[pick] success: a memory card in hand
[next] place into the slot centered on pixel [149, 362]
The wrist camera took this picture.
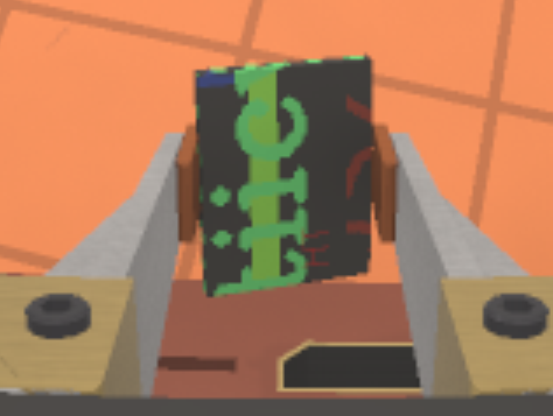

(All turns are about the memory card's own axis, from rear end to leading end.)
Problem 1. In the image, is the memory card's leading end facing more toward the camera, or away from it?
Away
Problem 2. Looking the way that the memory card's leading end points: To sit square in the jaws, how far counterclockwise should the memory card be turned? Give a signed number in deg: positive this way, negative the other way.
-16.9
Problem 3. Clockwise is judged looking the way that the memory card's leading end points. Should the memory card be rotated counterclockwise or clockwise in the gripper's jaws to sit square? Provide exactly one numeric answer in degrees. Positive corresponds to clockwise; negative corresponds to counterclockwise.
16.9
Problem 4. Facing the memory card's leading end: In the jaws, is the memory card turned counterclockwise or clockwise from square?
Clockwise
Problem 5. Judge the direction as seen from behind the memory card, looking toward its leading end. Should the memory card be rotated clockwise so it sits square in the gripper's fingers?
Yes
